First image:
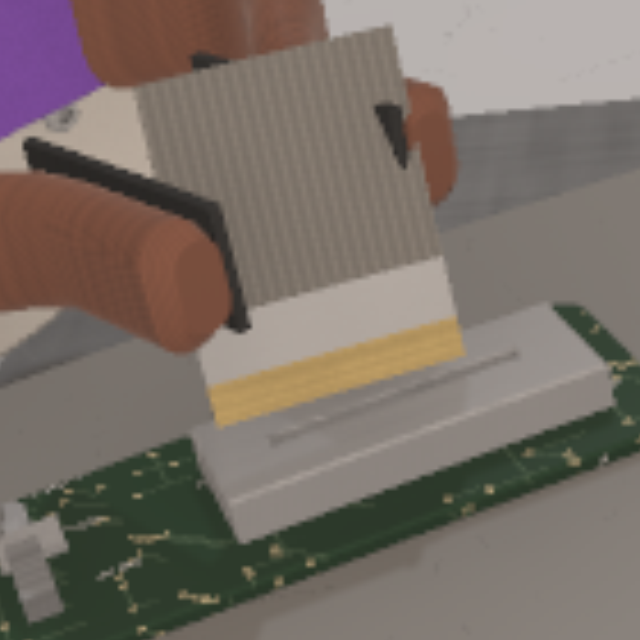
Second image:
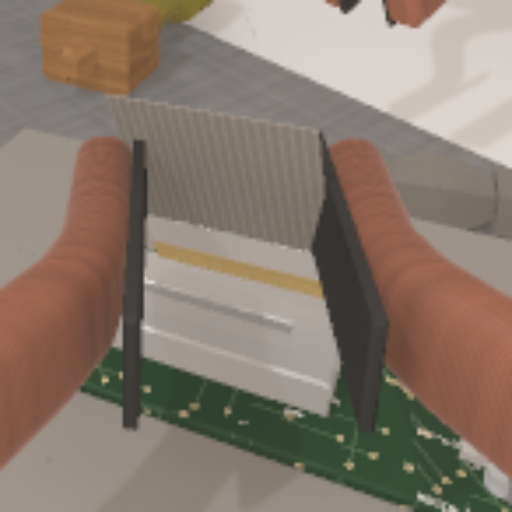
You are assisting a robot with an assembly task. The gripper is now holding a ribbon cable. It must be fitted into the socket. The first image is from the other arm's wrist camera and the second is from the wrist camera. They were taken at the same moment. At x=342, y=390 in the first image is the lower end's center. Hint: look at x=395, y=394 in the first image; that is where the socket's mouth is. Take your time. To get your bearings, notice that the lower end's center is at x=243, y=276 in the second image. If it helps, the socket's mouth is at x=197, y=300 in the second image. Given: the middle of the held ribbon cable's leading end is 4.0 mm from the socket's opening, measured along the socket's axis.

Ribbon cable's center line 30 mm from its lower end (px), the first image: x=270, y=83
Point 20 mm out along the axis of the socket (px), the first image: x=358, y=216
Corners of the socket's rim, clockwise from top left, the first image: x=269, y=436, x=513, y=347, x=520, y=355, x=273, y=444
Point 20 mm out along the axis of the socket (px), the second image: x=200, y=175
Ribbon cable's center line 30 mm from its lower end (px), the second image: x=210, y=128
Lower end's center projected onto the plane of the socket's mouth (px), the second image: x=241, y=300
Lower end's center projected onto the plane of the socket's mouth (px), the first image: x=350, y=425
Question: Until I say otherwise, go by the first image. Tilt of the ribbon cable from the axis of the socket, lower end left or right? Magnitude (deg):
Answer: Right, 1 degree
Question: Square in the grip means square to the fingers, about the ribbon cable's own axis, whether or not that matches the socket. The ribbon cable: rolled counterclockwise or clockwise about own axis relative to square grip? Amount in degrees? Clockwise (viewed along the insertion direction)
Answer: Clockwise, 22 degrees
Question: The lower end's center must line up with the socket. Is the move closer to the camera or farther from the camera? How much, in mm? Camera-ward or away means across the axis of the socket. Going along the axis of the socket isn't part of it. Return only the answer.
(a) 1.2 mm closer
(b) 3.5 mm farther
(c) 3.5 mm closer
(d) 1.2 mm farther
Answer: b
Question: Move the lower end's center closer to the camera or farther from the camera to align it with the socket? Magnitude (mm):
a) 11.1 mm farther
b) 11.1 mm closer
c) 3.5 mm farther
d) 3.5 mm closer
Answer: c
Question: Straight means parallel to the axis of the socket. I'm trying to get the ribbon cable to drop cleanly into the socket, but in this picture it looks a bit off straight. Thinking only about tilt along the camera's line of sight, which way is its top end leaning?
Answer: Away from the camera
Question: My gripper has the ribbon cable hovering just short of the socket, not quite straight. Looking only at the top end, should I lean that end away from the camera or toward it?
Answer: Toward the camera.
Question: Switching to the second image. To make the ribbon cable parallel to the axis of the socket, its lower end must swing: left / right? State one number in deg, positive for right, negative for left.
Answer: -9
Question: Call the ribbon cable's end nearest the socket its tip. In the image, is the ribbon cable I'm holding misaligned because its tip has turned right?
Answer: Yes
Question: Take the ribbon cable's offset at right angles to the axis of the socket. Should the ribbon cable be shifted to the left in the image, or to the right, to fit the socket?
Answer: It should be shifted to the left.
